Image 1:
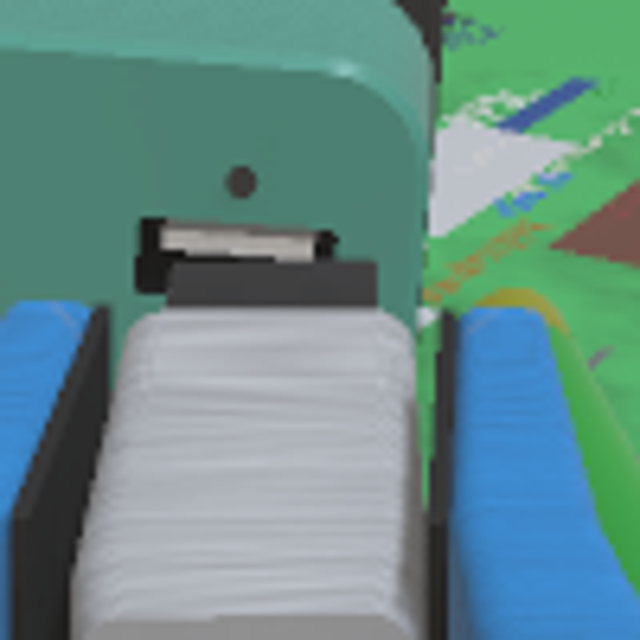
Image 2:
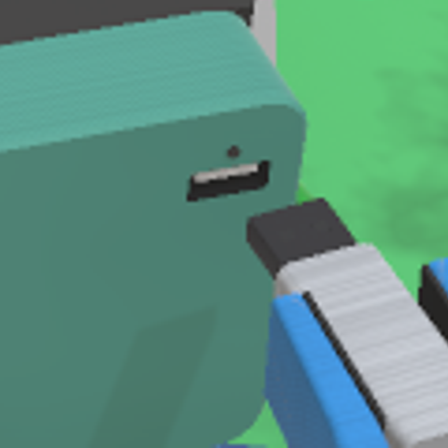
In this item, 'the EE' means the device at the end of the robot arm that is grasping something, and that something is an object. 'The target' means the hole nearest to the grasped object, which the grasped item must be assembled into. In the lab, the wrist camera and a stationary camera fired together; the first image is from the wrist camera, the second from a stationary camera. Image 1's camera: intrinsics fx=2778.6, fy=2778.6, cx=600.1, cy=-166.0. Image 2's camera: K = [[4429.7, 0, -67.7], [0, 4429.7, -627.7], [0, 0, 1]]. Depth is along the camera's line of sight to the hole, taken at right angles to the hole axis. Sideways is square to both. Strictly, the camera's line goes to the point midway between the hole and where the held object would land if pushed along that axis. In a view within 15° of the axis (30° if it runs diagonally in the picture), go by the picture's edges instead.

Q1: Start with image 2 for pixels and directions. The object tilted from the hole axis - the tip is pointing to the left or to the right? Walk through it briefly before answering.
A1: Tip at (284, 218)
30 mm back along its center line: (384, 355)
If it were straight, that would be at (376, 359)
The difference has a component of 8.7 px to the right
At about 7.45 px/mm, that's 8.7 / 7.45 = 1.2 mm
Its back end leans asin(1.2 / 30) = 2° that way, so its tip points to the left
Answer: Left
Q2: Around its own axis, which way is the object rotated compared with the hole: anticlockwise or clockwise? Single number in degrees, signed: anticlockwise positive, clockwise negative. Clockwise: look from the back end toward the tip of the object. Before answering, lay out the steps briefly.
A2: Across its tip, its midline runs from (246, 228) to (322, 207)
Matched to the hole, that would run from (246, 226) to (322, 209)
So it's rolled about 4° anticlockwise
Answer: +4
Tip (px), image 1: (274, 295)
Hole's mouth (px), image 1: (236, 262)
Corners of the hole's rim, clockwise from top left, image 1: (138, 216), (338, 230), (332, 307), (133, 293)
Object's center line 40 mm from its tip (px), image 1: (253, 591)
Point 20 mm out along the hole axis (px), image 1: (208, 379)
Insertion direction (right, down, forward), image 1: [-0.05, -0.18, 0.98]
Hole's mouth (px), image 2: (228, 181)
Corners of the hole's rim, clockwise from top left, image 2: (190, 174), (271, 159), (267, 187), (186, 202)
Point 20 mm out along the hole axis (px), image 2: (286, 271)
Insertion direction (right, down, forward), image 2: [-0.35, -0.48, 0.81]
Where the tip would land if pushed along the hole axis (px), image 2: (249, 165)
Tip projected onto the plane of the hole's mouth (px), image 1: (286, 231)
